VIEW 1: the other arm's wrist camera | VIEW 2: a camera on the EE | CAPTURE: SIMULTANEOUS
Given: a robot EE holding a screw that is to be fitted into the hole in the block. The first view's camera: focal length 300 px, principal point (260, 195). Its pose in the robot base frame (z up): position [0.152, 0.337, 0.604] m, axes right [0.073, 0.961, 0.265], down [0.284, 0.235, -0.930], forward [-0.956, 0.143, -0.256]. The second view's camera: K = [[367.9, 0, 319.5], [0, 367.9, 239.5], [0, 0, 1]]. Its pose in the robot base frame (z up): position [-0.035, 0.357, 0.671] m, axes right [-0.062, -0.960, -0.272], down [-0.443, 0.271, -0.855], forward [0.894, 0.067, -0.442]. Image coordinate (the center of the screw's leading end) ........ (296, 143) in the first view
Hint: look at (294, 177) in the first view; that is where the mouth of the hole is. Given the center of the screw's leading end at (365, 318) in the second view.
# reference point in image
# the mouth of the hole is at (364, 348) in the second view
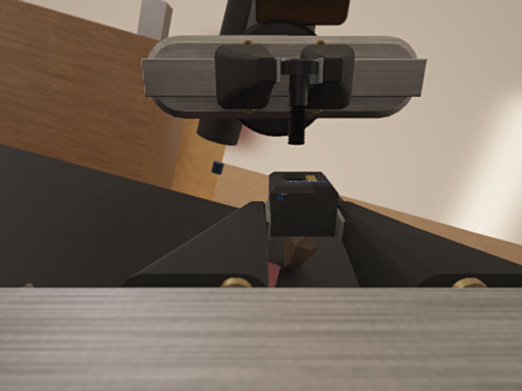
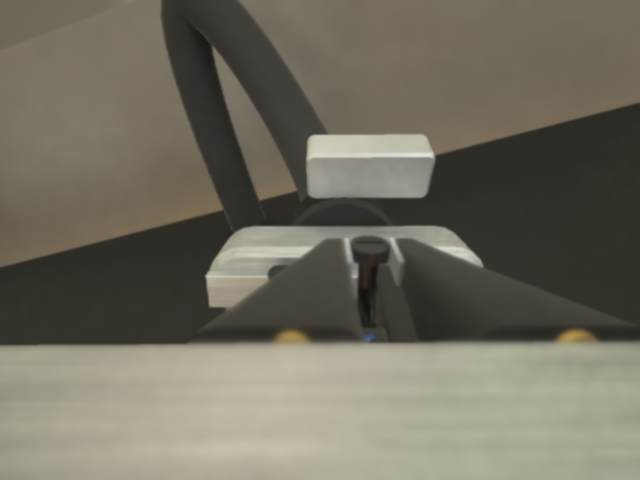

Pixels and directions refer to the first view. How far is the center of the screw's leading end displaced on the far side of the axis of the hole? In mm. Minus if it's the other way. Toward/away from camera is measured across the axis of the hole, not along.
0
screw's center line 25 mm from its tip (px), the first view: (299, 61)
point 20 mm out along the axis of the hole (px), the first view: (297, 117)
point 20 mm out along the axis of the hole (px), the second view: (366, 294)
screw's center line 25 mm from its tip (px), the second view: (369, 243)
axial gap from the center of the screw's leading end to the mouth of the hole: 11 mm
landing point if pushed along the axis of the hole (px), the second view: (364, 348)
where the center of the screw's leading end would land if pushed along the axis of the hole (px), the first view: (294, 177)
